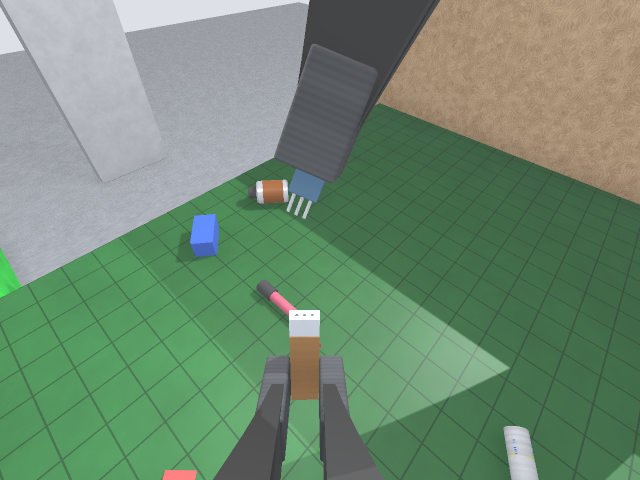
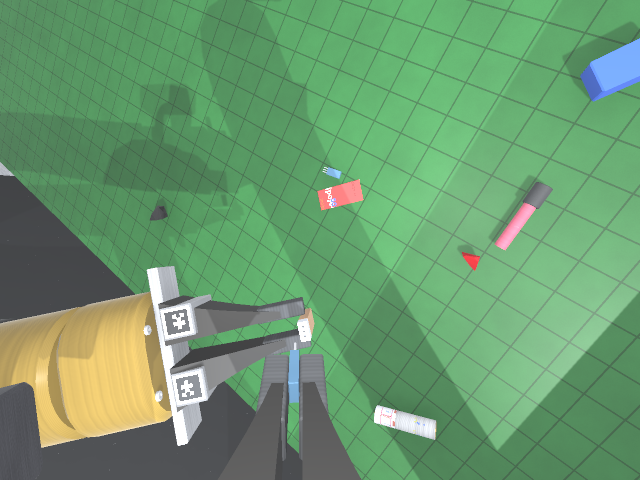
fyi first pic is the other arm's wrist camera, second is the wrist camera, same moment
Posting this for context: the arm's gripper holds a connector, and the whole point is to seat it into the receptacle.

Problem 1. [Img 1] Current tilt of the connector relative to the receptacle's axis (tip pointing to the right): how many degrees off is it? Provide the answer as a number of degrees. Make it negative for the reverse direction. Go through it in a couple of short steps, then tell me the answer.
Tip at (295, 214)
10 mm back along its center line: (308, 183)
If it were straight, that would be at (295, 180)
The difference has a component of 12.7 px to the right
At about 3.56 px/mm, that's 12.7 / 3.56 = 3.6 mm
Its tail end leans asin(3.6 / 10) = 21° that way, so its tip points to the left
So: -21
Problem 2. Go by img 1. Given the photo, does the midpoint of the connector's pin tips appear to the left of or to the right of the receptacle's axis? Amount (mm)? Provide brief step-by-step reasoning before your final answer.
Tip at (295, 214), receptacle at (304, 314)
Gap along the axis ≈ 35.3 mm
Pushed straight in, it lands at (297, 314)
Its miss has a component of 6.9 px to the left
Scale that way ≈ 2.99 px/mm
Offset = 6.9 / 2.99 = 2.3 mm
So: 2.3 mm left
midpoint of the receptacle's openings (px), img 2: (303, 331)
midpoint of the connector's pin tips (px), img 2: (295, 348)
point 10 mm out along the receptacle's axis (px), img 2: (302, 336)
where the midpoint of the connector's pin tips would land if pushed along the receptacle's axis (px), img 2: (303, 327)
